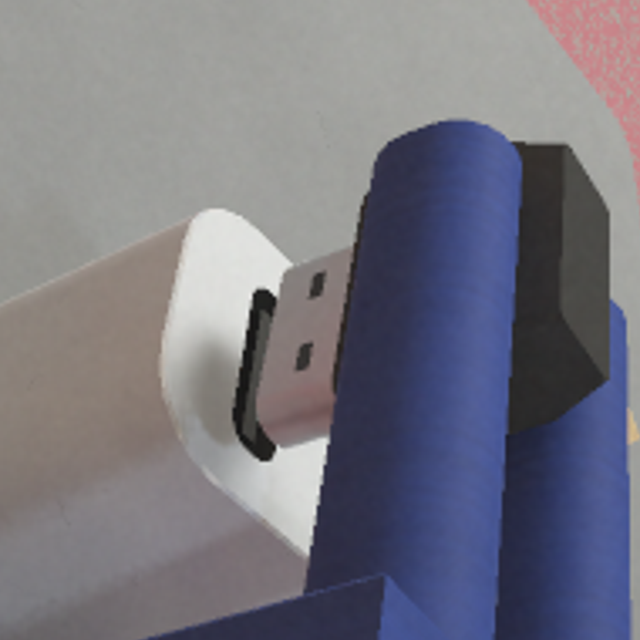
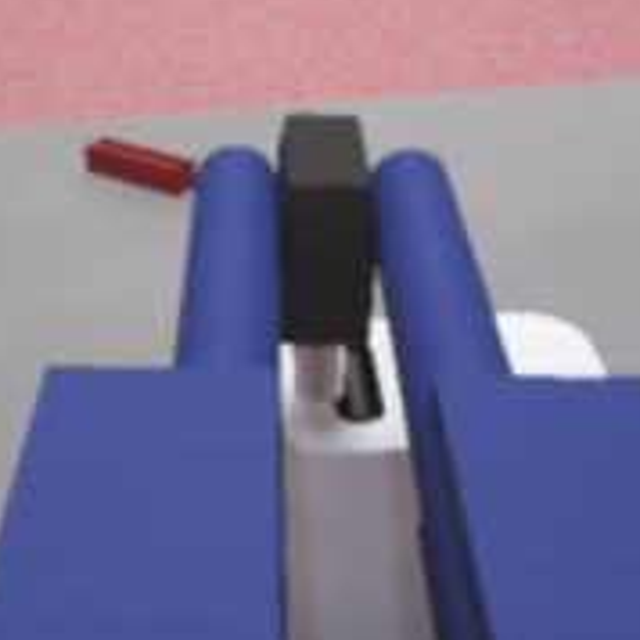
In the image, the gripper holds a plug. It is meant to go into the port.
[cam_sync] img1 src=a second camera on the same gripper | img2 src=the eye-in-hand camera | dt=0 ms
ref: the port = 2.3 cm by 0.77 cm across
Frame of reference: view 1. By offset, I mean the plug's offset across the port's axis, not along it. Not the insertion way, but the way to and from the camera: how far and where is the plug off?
9.2 mm too close to the camera

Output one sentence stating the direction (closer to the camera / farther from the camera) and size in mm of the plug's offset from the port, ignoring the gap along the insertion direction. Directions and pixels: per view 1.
The plug is 9.2 mm closer to the camera.

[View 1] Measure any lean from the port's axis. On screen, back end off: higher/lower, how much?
Lower, 4°

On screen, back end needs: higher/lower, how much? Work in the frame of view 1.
Higher, 4°

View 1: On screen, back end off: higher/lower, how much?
Lower, 4°
